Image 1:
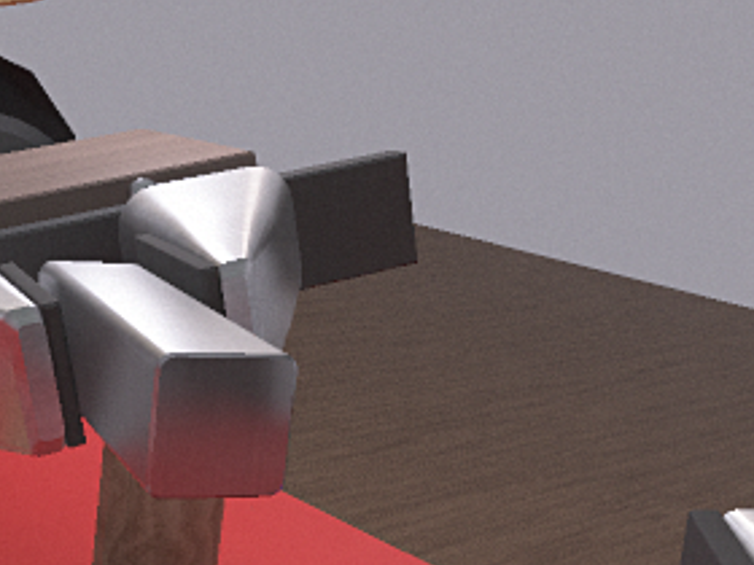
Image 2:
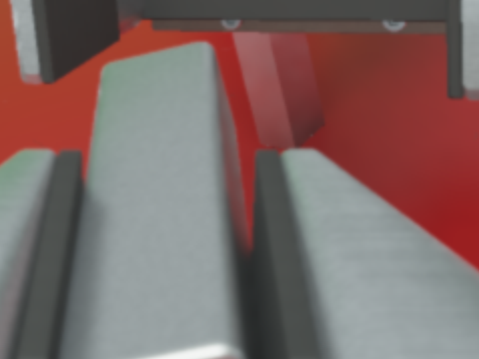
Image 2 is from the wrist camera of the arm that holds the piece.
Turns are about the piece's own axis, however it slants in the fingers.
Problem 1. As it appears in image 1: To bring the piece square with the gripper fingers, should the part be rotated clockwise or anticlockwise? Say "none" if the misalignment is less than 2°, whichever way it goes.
Anticlockwise
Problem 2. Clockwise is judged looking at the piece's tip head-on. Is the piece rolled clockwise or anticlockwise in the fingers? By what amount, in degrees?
Clockwise, 15°
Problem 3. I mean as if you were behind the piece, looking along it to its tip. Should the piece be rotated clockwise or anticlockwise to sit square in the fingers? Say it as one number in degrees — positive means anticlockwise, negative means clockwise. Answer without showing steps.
-15
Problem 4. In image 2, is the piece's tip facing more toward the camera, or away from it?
Away
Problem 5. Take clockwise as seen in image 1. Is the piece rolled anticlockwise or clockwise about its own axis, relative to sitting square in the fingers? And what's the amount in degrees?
Clockwise, 15°
